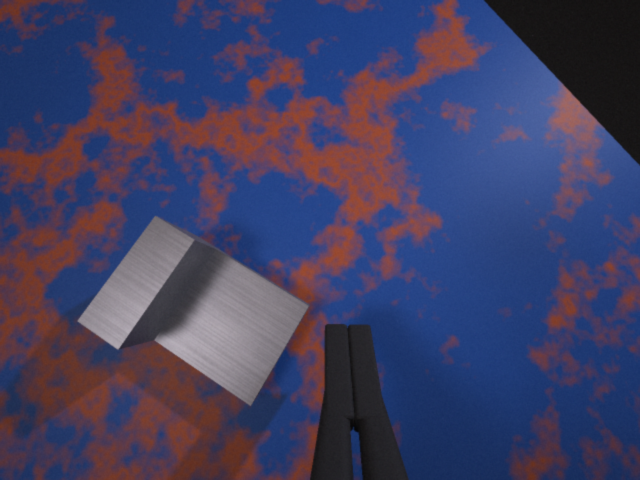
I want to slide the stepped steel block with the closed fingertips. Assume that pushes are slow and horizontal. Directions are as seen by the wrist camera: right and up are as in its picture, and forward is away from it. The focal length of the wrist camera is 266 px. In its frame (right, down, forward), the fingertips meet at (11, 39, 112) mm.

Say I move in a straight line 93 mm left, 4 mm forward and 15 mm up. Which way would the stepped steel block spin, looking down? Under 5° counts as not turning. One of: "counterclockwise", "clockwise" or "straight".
straight

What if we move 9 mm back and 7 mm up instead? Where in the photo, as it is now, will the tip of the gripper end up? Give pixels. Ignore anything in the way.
(349, 321)

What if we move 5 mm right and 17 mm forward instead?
(354, 320)

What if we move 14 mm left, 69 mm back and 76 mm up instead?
(305, 4)

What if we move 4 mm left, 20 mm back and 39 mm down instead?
(340, 465)
